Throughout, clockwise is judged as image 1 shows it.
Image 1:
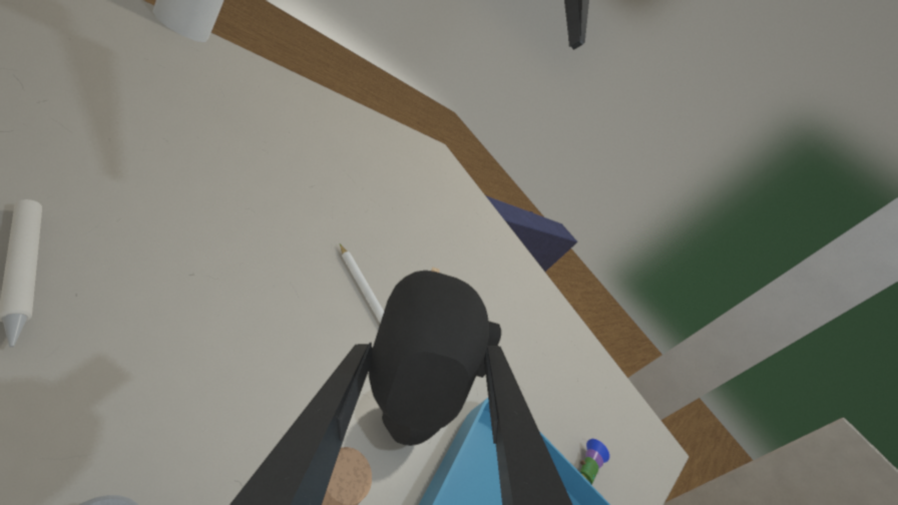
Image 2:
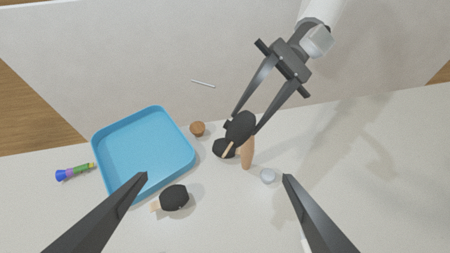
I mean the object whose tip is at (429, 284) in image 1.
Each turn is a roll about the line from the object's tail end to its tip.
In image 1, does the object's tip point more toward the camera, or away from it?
Away
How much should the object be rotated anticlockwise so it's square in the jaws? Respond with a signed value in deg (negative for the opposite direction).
+18
